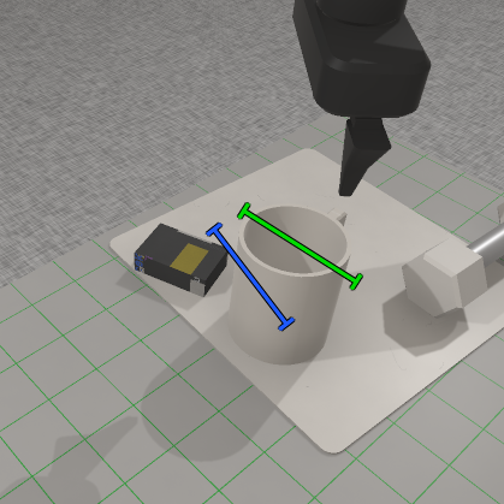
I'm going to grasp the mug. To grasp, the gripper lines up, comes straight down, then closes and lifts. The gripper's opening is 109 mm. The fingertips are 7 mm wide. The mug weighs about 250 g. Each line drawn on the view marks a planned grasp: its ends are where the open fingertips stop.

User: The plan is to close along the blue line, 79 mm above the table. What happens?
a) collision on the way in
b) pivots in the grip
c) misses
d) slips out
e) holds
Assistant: d
